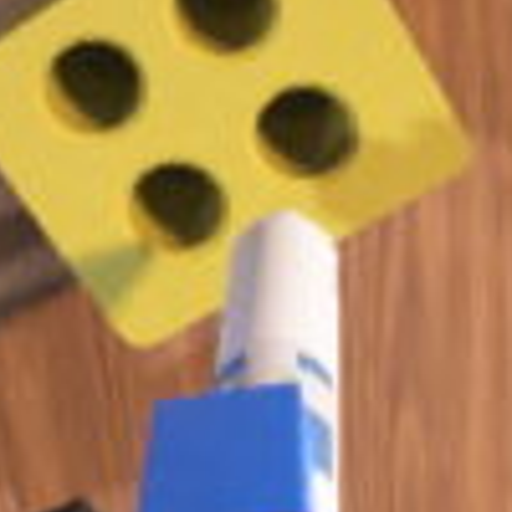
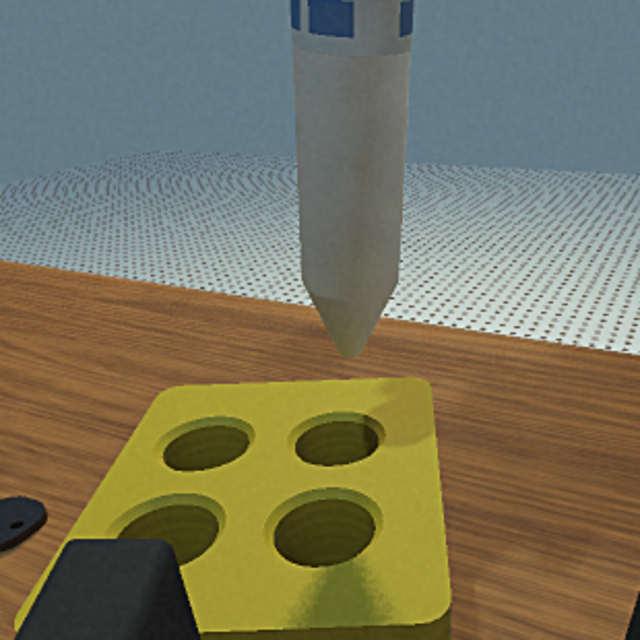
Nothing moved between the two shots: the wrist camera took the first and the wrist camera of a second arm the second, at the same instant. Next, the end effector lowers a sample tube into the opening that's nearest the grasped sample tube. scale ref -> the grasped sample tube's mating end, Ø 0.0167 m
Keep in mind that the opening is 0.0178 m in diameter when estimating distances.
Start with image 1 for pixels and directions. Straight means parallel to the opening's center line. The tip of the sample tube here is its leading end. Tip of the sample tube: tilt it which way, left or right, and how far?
4° to the left
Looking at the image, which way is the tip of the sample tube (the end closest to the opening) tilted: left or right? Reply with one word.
right
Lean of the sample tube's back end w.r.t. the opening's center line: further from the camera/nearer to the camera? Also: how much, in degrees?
Further, 7°
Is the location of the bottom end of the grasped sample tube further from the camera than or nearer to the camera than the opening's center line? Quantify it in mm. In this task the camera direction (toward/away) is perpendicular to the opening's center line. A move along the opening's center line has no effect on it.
Further, 7.7 mm
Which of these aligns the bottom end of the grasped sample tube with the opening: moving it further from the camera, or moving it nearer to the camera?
Nearer
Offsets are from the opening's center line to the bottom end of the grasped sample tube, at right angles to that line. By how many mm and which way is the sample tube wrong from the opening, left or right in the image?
5.0 mm left
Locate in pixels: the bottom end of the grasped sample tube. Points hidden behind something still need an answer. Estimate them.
(285, 220)
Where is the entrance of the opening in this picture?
(303, 135)
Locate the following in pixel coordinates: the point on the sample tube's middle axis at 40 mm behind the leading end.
(278, 345)
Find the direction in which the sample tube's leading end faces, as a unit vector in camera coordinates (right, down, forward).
[0.04, -0.66, 0.75]
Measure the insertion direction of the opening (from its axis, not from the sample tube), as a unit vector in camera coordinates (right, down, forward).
[-0.01, -0.55, 0.83]
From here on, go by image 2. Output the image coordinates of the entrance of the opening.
(336, 437)
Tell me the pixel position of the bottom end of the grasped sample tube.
(350, 351)
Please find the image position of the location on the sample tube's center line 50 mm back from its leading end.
(352, 55)
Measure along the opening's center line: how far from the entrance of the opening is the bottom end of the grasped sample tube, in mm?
23.7 mm
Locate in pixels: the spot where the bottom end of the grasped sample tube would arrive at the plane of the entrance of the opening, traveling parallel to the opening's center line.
(358, 457)
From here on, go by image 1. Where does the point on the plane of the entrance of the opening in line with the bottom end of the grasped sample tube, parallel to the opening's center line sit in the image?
(281, 178)
